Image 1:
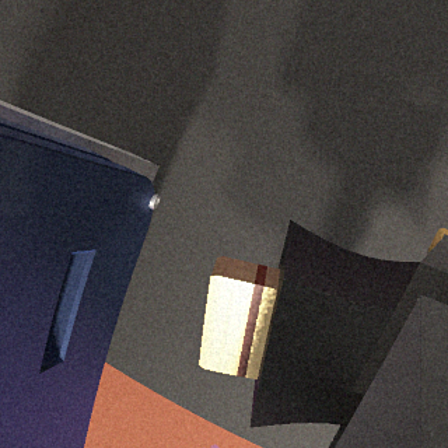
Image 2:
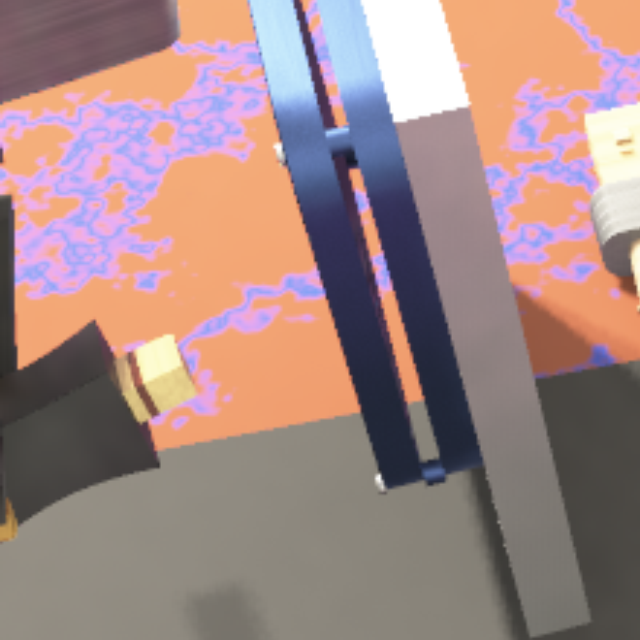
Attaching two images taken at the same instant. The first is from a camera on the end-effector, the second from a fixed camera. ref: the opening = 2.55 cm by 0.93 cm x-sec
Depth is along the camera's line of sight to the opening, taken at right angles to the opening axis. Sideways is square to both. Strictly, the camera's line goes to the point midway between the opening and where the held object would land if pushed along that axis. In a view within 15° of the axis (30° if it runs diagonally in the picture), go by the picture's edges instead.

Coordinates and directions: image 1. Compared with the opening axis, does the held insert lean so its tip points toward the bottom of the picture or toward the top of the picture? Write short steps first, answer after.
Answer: Tip at (207, 313)
30 mm back along its center line: (357, 343)
If it were straight, that would be at (352, 373)
The difference has a component of 30.0 px toward the top of the picture
At about 5.01 px/mm, that's 30.0 / 5.01 = 6.0 mm
Its back end leans asin(6.0 / 30) = 12° that way, so its tip points toward the bottom of the picture
Answer: down

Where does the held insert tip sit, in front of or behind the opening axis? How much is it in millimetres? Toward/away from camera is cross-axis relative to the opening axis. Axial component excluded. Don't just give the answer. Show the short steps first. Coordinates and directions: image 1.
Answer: Image 1: tip at (207, 313), opening at (66, 311)
Image 2: tip at (184, 363), opening at (331, 287)
Let g be the gap along the axis, d the offset away from image 1's camera, and s the offset downward in image 1
s ≈ -12.4 mm
In image 1 it looks 24.2 mm out along the axis: 0.92 g + 0.4 d + 0.02 s = 24.2
In image 2 it looks 7.4 mm across the axis (down is positive): 0.49 d - 0.87 s = 7.4
Solving: g = 29.6 mm, d = -6.9 mm
Answer: in front, 6.9 mm

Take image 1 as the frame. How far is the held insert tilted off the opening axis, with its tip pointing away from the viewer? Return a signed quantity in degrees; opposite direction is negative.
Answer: -4

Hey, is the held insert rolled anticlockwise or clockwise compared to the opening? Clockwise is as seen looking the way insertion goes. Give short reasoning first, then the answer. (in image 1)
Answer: Across its tip, its midline runs from (201, 354) to (214, 266)
Matched to the opening, that would run from (198, 366) to (217, 258)
So it's rolled about 26° anticlockwise
Answer: anticlockwise
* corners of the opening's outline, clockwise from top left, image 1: (73, 256), (93, 254), (62, 358), (42, 368)
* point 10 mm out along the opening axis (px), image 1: (104, 332)
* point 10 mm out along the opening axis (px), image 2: (280, 299)
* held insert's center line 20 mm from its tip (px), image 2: (87, 410)
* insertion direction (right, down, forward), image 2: [0.96, -0.25, 0.13]
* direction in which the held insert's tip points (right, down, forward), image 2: [0.88, -0.45, 0.13]
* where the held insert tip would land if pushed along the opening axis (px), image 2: (339, 325)
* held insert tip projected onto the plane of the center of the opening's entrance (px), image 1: (79, 250)
